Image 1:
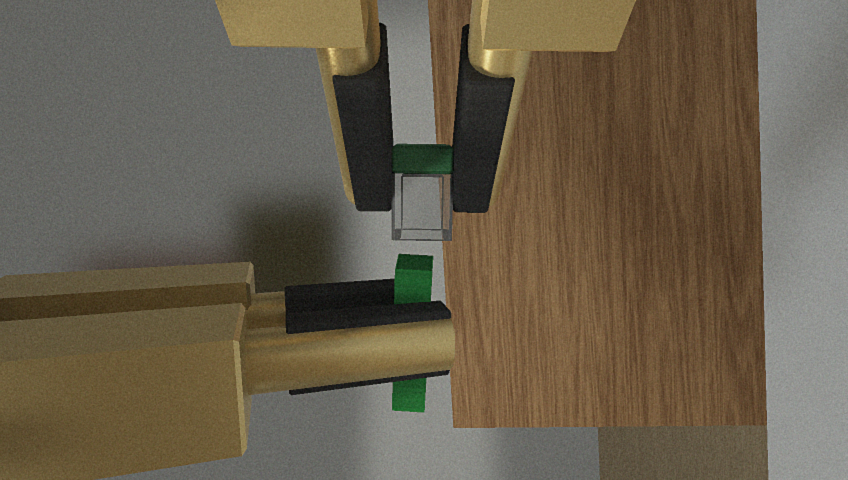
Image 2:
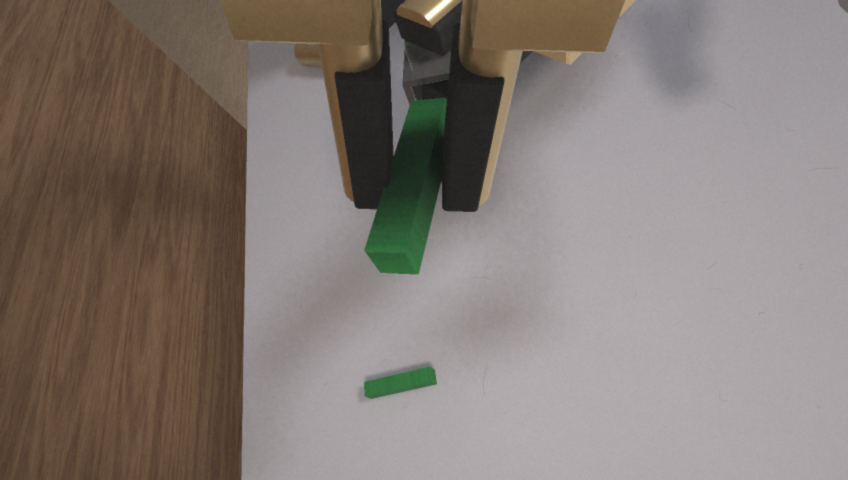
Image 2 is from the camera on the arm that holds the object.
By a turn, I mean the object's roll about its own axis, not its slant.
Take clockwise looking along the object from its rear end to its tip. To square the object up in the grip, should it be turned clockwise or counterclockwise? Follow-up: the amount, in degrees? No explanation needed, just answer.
clockwise, 19°

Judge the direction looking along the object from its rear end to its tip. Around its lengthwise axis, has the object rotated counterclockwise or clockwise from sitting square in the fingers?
counterclockwise

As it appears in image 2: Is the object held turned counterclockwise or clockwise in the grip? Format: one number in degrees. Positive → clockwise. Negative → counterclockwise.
-19

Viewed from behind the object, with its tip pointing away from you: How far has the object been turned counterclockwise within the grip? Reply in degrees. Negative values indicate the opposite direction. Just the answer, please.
19
